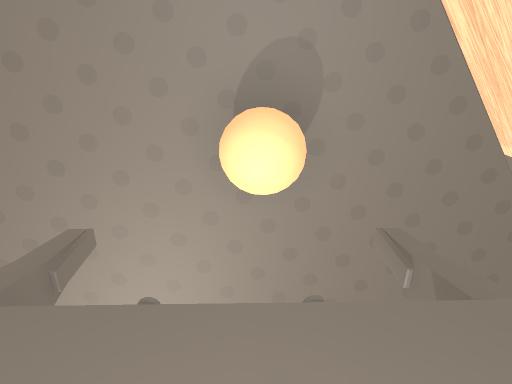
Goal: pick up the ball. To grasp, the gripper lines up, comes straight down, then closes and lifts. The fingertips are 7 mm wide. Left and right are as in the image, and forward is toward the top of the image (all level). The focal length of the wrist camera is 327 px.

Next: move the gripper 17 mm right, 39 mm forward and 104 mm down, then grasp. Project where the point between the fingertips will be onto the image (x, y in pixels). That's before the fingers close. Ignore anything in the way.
(264, 98)

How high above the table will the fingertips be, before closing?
43 mm

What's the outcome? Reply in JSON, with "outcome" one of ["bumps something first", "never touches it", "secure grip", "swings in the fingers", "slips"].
{"outcome": "never touches it"}

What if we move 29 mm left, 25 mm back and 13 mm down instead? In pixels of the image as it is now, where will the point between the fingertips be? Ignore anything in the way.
(174, 271)

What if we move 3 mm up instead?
(235, 240)

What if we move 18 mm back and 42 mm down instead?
(238, 224)

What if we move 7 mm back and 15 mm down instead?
(238, 233)

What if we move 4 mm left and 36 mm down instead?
(230, 198)

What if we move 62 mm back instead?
(240, 356)

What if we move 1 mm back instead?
(237, 237)

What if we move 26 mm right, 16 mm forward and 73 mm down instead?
(284, 146)
